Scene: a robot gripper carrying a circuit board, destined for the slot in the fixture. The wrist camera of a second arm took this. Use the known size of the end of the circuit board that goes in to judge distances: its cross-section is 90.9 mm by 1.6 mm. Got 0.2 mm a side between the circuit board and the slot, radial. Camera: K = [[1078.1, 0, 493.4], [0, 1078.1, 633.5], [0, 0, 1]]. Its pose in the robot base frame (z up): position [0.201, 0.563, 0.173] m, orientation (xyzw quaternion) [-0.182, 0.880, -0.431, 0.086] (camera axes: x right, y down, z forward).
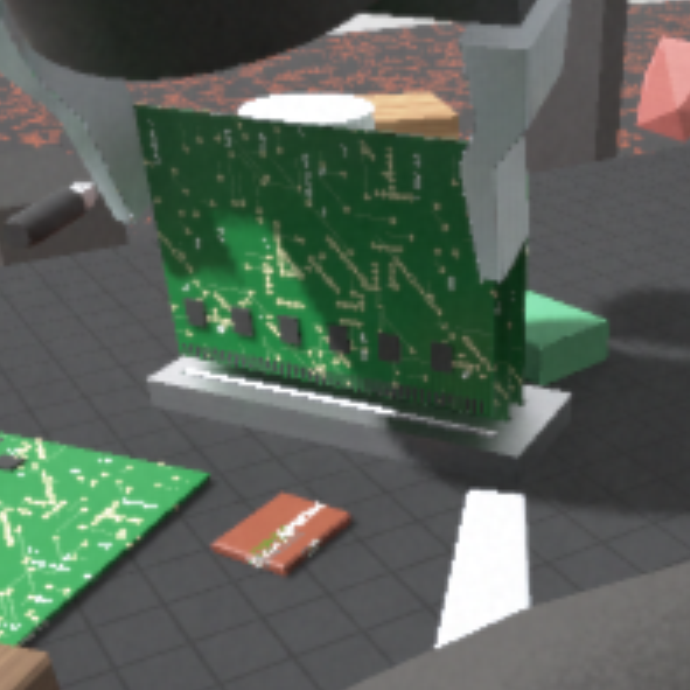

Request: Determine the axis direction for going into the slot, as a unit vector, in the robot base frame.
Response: [0.00, 0.00, -1.00]
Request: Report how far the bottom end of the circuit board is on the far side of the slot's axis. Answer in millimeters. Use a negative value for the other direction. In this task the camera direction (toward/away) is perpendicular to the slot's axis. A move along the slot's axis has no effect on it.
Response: 0.0
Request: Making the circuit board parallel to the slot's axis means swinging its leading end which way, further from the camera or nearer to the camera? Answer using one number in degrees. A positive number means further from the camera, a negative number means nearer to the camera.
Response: 0
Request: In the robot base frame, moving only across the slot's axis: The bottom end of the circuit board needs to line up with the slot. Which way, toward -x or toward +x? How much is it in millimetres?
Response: +x, 0.1 mm
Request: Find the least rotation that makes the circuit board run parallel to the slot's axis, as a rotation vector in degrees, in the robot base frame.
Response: [0, 0, 0]
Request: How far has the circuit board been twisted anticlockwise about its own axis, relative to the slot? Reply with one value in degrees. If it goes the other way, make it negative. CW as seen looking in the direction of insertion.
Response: 0
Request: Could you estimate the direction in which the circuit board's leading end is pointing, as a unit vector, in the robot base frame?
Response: [0.00, -0.01, -1.00]
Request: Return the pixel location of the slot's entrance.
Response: (331, 401)
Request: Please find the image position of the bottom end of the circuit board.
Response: (330, 384)
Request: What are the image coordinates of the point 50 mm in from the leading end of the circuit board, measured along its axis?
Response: (309, 178)
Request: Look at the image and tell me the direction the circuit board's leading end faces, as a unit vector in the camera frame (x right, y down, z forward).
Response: [0.00, 0.79, 0.62]
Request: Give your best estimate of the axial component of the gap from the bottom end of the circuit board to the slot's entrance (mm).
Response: 4.9 mm
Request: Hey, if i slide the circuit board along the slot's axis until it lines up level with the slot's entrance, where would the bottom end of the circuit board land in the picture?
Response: (331, 401)
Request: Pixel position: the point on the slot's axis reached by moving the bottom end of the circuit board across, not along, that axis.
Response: (329, 384)
